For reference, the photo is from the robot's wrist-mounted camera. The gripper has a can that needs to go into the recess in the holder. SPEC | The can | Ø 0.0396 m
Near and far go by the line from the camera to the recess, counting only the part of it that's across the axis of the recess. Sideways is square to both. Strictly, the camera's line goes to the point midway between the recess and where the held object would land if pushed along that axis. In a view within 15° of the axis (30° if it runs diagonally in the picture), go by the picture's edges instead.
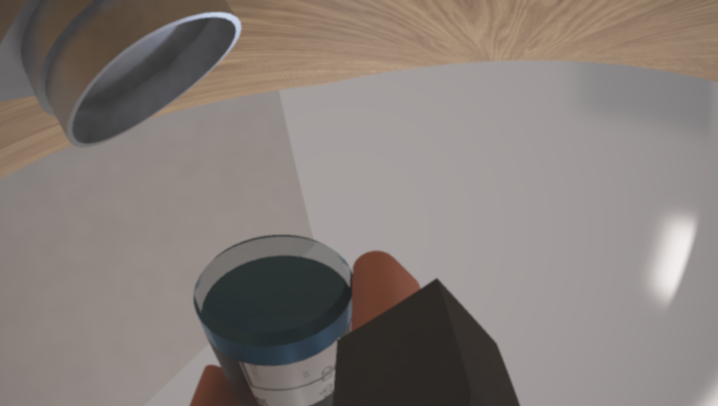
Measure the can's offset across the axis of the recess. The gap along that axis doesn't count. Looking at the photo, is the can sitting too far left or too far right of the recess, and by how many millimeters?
Too far left, 3.9 mm

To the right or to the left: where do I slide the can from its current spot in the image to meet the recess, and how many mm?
To the right, 3.9 mm
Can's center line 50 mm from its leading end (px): (293, 383)
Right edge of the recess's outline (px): (235, 35)

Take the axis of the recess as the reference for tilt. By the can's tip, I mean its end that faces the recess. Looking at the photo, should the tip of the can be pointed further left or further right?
It should be pointed further left.

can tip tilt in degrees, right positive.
24
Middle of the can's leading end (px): (270, 274)
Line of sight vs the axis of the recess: 70°
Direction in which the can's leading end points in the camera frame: [0.02, -0.85, -0.53]
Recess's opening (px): (155, 83)

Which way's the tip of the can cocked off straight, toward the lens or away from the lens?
Toward

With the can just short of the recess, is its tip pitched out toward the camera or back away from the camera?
Out toward the camera
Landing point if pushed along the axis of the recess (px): (140, 93)
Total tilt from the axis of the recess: 32°
